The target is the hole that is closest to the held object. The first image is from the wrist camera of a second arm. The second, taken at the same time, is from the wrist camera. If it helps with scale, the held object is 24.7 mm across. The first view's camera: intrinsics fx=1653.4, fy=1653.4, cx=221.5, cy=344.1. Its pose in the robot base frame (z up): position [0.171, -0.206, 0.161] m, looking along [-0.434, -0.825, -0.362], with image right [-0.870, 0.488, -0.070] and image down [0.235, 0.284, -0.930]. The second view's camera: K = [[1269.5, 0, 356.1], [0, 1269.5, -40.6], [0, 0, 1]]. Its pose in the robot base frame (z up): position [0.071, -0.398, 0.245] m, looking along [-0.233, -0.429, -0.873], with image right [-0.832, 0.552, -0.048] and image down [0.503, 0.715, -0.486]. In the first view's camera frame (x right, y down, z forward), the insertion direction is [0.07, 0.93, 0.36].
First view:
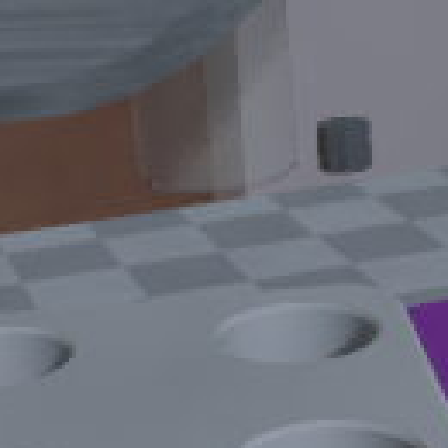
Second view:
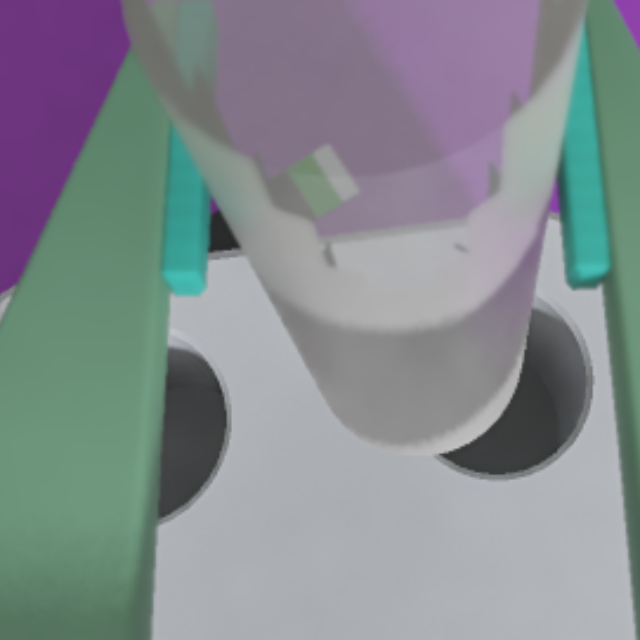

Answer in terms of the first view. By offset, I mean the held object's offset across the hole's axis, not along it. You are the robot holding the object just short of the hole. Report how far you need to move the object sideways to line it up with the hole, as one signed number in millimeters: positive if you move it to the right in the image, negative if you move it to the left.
+10.4 mm

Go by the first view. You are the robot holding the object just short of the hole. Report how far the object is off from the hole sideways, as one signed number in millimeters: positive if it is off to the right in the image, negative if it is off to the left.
-10.4 mm

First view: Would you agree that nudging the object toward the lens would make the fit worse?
Yes

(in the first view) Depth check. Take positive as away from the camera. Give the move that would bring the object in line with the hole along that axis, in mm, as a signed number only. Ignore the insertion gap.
+1.3

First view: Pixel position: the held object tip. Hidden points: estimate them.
x=220, y=172

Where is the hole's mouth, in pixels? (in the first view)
x=296, y=331

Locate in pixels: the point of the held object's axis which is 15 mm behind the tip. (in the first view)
x=210, y=77

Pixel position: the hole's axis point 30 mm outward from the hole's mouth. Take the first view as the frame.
x=286, y=151

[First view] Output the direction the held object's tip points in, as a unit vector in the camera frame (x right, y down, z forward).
[0.10, 0.93, 0.36]

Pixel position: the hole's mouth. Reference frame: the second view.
x=493, y=374

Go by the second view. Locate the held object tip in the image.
x=416, y=345

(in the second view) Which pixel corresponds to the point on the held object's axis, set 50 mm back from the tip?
x=395, y=213

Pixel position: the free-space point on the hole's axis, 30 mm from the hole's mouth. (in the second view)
x=504, y=322

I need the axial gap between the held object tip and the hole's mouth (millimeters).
27.7 mm

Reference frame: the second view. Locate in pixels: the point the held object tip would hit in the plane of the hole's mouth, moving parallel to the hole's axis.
x=418, y=390

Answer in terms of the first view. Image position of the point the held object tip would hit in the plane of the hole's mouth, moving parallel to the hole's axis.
x=232, y=338

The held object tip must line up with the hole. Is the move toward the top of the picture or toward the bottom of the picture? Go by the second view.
up

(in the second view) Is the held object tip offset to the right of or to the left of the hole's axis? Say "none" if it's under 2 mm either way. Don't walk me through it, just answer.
left

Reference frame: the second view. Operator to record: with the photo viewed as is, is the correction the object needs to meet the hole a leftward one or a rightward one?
Rightward
